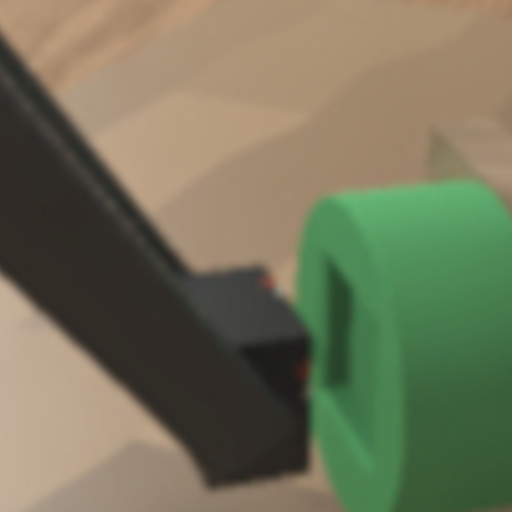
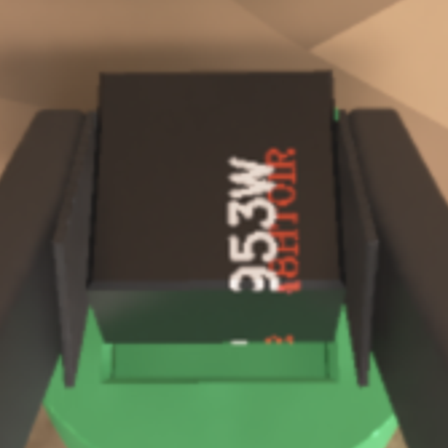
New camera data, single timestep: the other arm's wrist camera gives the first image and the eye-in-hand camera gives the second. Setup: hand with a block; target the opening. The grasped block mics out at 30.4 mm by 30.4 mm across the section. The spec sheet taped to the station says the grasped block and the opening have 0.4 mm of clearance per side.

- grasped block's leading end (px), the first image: (289, 367)
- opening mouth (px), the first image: (345, 359)
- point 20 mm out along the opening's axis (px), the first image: (246, 372)
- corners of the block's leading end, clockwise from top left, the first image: (267, 268), (314, 335), (311, 469), (266, 395)
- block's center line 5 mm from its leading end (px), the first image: (264, 370)
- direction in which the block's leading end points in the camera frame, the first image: [0.96, -0.16, 0.21]
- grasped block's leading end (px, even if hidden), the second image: (218, 240)
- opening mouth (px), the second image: (219, 272)
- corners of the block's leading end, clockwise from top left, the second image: (120, 151), (317, 149), (327, 338), (111, 339)
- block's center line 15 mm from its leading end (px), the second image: (216, 193)
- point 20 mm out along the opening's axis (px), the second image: (218, 215)
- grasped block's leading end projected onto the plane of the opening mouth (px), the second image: (219, 271)
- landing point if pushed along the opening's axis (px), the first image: (345, 359)

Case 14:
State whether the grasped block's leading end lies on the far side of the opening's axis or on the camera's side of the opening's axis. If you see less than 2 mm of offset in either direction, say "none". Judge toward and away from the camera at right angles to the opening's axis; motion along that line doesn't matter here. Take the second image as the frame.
none
